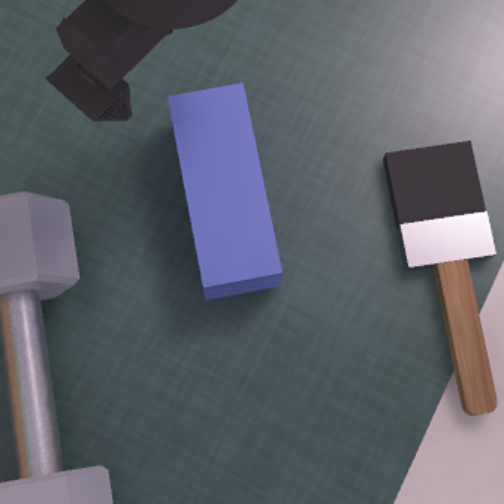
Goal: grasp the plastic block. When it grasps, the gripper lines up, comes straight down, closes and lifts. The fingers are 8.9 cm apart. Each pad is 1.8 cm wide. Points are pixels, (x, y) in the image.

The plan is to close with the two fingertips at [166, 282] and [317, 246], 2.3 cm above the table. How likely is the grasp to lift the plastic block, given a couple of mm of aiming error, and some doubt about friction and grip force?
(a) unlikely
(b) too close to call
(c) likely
c
